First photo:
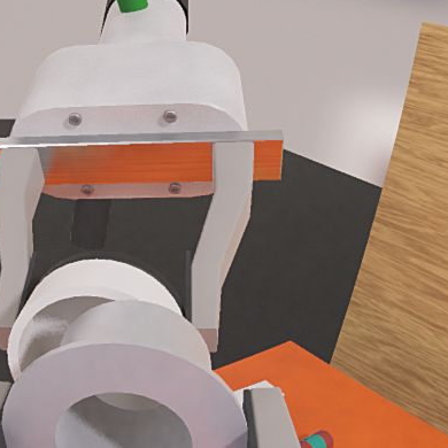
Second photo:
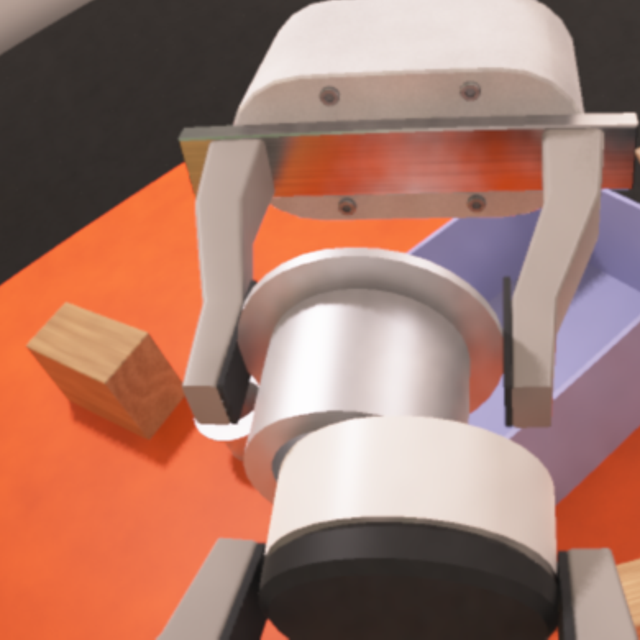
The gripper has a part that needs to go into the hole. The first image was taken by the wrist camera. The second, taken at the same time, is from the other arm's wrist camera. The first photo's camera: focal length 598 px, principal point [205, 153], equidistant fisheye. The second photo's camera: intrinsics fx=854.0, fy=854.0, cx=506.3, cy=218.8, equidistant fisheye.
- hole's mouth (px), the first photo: [94, 366]
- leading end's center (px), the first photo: [134, 366]
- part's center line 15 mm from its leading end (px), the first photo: [128, 404]
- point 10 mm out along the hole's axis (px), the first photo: [87, 388]
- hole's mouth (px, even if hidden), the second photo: [416, 494]
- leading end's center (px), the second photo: [354, 478]
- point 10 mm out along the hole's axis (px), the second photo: [420, 443]
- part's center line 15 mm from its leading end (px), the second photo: [363, 407]
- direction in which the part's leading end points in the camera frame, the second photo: [0.01, 0.63, -0.77]
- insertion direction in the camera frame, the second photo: [0.00, 0.66, -0.75]
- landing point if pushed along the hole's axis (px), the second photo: [353, 488]
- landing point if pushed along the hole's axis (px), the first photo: [134, 362]

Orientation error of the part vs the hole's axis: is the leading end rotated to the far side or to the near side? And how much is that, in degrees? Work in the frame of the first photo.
2° to the near side

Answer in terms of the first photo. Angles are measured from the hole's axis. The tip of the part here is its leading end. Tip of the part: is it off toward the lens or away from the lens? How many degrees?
Toward the lens, 2°

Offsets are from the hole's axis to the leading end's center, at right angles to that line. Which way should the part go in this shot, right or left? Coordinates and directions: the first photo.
It should go left.

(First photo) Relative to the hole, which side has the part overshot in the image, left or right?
Right

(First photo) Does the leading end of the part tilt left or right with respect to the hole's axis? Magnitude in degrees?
1° left

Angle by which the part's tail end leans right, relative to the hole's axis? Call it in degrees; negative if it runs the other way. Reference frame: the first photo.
1

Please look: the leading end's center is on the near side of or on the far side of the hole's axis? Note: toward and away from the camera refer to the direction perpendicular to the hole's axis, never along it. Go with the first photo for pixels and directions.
near side

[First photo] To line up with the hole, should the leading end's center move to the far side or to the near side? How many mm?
4 mm to the far side
